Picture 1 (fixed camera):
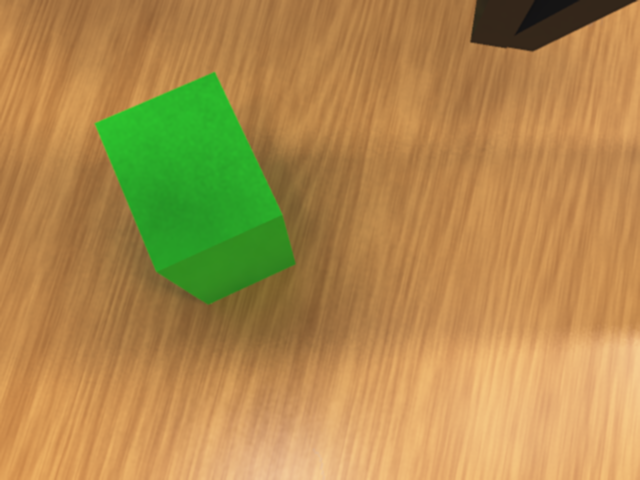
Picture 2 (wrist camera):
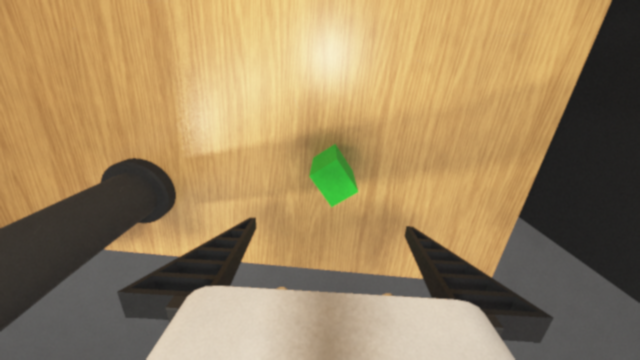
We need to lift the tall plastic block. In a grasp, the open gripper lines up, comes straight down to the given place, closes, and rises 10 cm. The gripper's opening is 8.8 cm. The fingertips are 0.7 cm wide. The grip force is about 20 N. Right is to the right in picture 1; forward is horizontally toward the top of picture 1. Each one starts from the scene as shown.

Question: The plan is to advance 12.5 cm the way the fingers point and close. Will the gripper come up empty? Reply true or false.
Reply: true

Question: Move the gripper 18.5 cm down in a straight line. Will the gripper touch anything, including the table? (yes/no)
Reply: yes

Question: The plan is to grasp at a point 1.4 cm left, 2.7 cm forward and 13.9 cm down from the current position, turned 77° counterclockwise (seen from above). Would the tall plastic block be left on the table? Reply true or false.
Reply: true

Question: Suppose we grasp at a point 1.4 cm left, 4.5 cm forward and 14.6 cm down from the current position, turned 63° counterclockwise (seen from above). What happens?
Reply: It slips out as the fingers close.

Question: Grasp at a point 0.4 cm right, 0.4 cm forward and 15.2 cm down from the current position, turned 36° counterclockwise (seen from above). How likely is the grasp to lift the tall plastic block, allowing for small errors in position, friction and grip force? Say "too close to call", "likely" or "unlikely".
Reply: likely

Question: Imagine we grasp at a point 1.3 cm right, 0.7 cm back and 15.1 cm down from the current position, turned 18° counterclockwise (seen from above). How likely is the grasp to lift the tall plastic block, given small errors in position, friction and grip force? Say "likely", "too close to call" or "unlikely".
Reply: unlikely

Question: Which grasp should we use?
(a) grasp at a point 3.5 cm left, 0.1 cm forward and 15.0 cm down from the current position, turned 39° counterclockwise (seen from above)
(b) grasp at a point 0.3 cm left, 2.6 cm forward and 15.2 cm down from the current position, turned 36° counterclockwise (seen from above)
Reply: (b)

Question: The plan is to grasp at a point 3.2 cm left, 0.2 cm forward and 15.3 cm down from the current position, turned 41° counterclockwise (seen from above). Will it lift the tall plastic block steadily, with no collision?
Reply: No.
